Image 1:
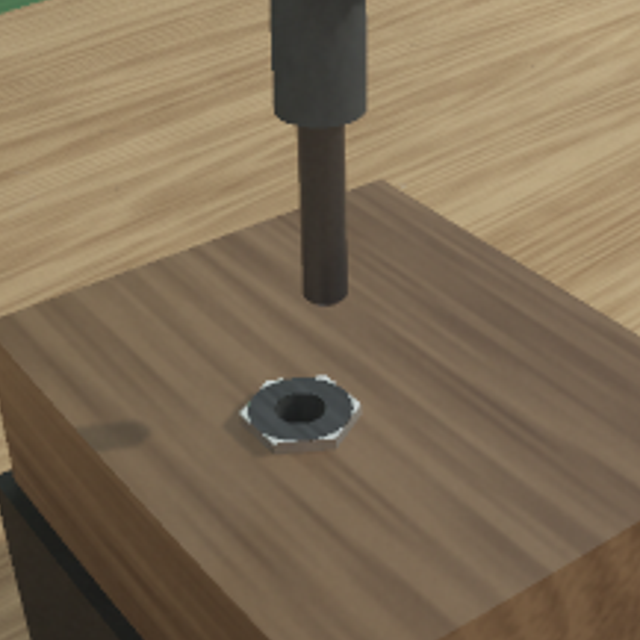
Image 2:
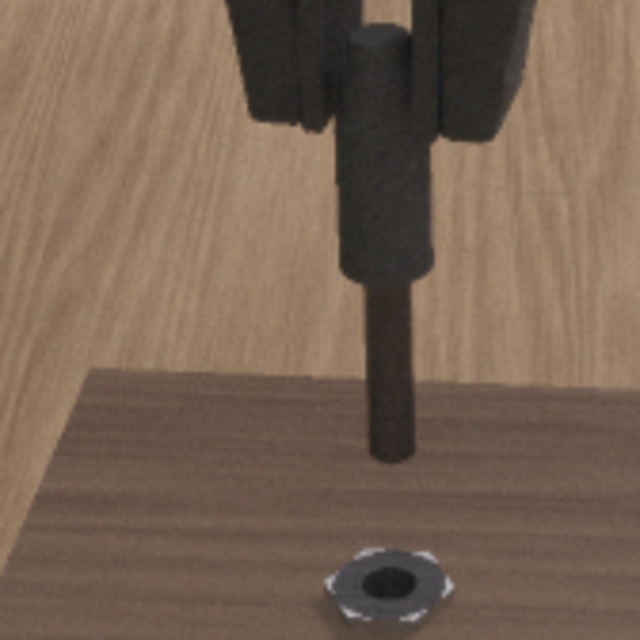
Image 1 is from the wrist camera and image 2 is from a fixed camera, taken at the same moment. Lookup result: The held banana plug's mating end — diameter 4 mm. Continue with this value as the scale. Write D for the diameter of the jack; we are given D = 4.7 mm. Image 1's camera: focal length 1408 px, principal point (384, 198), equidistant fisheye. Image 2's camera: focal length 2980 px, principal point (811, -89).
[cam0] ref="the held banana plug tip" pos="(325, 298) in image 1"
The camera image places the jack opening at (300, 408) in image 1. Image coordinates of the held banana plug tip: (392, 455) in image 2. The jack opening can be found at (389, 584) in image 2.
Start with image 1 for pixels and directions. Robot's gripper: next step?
Move the held banana plug 2.7 mm left and 1.8 mm closer to the camera. Then slide it straight in.

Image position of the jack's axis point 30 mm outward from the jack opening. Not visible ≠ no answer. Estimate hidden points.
(284, 106)

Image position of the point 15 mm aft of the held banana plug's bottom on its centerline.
(321, 142)

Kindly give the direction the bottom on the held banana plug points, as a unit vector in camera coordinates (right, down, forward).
[0.00, 0.89, 0.45]

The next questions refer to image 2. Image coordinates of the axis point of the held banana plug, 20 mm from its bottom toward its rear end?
(385, 242)

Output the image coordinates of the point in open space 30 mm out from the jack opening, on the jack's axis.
(384, 272)

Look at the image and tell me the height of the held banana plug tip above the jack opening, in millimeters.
10.6

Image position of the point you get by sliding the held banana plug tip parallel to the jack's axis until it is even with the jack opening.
(394, 561)

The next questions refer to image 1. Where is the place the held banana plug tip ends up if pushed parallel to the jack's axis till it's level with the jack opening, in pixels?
(329, 395)

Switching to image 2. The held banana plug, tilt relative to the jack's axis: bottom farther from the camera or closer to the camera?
Closer
